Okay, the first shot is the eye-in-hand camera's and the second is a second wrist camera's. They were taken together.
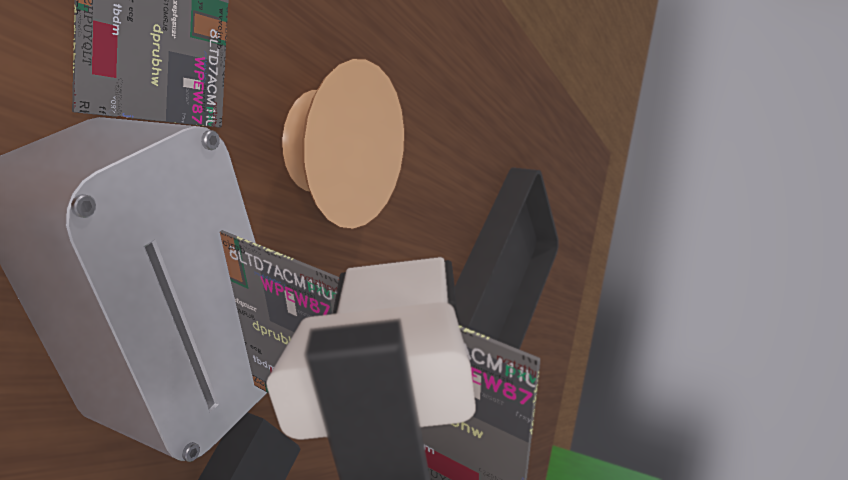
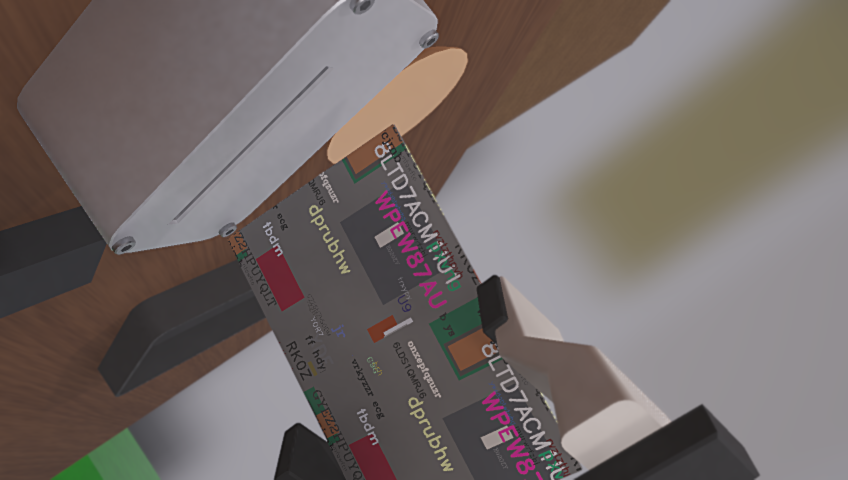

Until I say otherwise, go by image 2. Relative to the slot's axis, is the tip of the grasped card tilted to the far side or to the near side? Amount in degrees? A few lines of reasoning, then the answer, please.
If it were straight, the grasped card would be seen about 73° from end-on
It's seen about 74° from end-on
Its tail end leans 74 - 73 = 1° to the far side, so its tip points to the near side
Answer: near side, 1°
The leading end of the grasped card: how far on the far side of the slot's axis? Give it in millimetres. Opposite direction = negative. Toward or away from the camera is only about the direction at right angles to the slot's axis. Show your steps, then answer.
Image 2: tip at [305, 184], slot at [246, 150]
Image 1: tip at [239, 314], slot at [184, 332]
Let g be the gap along the axis, d the offset away from image 2's camera, and s the offset to the right in image 2
s ≈ 6.6 mm
In image 2 it looks 14.3 mm out along the axis: 0.93 g + 0.37 d - 0.01 s = 14.3
In image 1 it looks -8.9 mm across the axis (down is positive): -0.41 d - 0.91 s = -8.9
Solving: g = 12.6 mm, d = 7.1 mm
Answer: 7.1
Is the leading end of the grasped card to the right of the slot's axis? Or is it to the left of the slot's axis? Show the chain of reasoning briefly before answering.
Tip at [305, 184], slot at [246, 150]
Gap along the axis ≈ 12.6 mm
Pushed straight in, it lands at [276, 144]
Its miss has a component of 27.7 px right
Scale that way ≈ 4.22 px/mm
Offset = 27.7 / 4.22 = 6.6 mm
Answer: right
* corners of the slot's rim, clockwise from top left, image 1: [146, 247], [153, 243], [216, 403], [210, 409]
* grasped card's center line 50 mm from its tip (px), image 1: [389, 386]
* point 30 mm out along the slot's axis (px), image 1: [266, 358]
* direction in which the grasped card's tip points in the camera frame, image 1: [-0.84, -0.29, 0.46]
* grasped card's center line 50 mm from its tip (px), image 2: [402, 369]
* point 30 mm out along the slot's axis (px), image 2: [320, 253]
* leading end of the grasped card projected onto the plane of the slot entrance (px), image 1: [206, 304]
